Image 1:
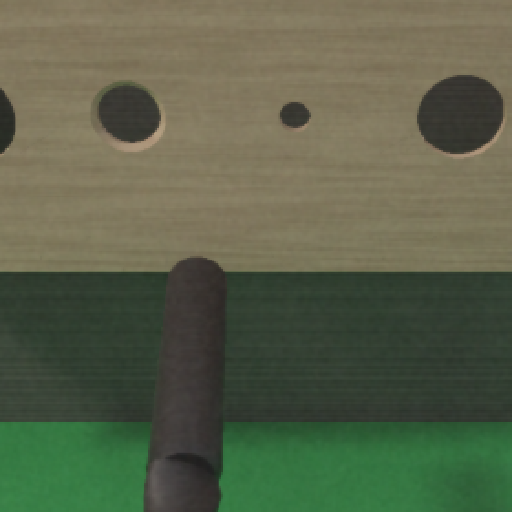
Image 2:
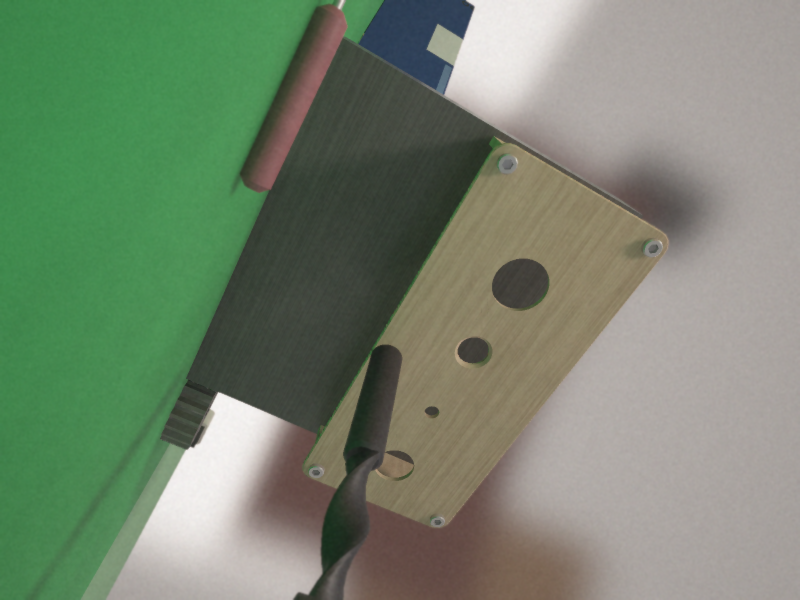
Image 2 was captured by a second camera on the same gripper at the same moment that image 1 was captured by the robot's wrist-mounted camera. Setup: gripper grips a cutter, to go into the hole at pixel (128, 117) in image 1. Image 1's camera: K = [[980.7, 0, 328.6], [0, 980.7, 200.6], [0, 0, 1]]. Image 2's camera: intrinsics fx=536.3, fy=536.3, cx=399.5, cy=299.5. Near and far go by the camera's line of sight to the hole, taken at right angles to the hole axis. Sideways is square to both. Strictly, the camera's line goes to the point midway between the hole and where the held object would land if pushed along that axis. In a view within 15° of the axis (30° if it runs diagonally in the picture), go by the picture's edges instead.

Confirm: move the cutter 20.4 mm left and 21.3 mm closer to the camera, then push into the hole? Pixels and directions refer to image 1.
No. Tilt the cutter's back end 5.7° left and 2.3° closer to the camera, pivoting on its leading end. Then make that move, and slide it straight in.
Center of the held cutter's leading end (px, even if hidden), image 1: (197, 278)
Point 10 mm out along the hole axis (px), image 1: (116, 139)
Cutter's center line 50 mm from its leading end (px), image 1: (183, 491)
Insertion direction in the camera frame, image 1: [0.00, -0.43, 0.90]
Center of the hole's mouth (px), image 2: (473, 352)
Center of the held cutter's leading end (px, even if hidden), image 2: (387, 356)
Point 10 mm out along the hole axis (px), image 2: (477, 368)
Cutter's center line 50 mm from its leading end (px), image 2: (360, 467)
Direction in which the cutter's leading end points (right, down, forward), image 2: [0.11, -0.45, 0.89]
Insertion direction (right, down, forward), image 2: [0.01, -0.42, 0.91]
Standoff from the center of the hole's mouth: 7.8 mm
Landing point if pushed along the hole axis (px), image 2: (387, 344)
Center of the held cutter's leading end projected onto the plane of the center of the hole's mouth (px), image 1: (202, 256)
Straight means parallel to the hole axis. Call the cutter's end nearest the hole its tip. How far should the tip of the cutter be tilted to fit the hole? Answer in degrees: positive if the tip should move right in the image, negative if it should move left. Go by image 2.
-6.0°
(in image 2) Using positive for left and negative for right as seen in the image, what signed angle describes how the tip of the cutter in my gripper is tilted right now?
-6.0°
